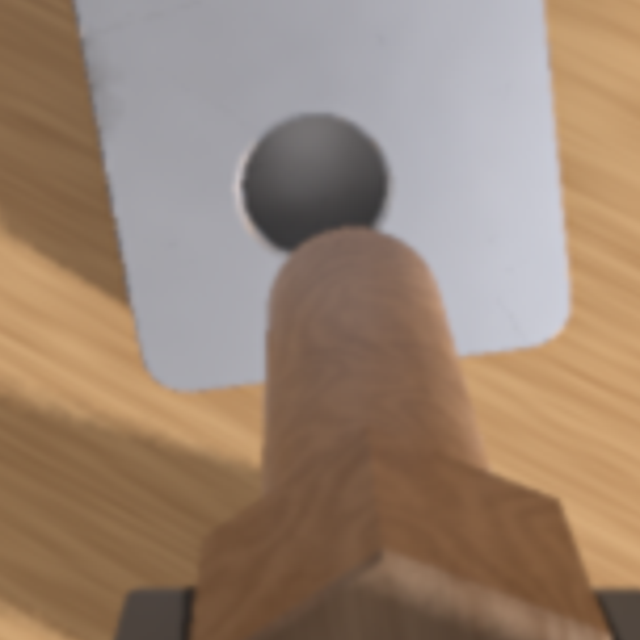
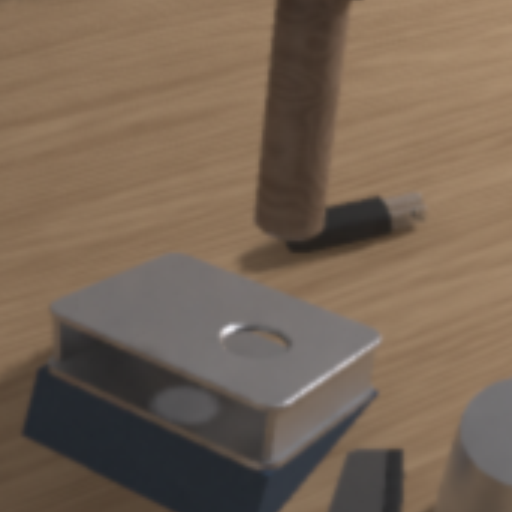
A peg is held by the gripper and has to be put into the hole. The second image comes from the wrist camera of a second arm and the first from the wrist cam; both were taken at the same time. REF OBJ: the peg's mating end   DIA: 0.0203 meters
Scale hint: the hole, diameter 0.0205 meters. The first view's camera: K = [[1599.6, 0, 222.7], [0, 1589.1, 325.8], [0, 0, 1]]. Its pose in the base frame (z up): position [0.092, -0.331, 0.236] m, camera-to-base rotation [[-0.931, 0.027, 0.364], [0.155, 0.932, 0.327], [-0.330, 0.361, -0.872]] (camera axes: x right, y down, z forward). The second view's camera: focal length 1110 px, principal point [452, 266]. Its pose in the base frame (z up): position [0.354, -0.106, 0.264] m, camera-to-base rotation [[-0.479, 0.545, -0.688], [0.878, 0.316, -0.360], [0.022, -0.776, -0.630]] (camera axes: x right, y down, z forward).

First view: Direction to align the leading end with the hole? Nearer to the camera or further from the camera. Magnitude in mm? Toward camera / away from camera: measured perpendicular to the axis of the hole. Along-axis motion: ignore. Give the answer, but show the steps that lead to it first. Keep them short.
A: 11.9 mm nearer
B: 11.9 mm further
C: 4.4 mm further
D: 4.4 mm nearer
The first view: leading end at [353, 305], hole at [313, 190]
The second view: leading end at [287, 229], hole at [255, 340]
Let g be the gap along the axis, d the offset away from the first view's camera, and s the offset to the right in the first view
s ≈ 3.7 mm
In the first view it looks 13.9 mm out along the axis: 0.26 g + 0.97 d - 0.03 s = 13.9
In the second view it looks 33.3 mm out along the axis: 0.88 g - 0.28 d + 0.39 s = 33.3
Solving: g = 37.6 mm, d = 4.4 mm
So: D
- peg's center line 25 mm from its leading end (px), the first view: [362, 383]
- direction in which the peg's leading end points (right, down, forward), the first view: [0.04, -0.34, 0.94]
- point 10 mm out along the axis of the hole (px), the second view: [258, 311]
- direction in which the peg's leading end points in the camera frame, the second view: [-0.16, 0.90, 0.40]
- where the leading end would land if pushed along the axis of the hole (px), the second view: [274, 341]
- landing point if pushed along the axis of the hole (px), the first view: [343, 218]

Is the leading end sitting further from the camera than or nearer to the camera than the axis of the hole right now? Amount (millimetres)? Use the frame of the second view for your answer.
0.3 mm further
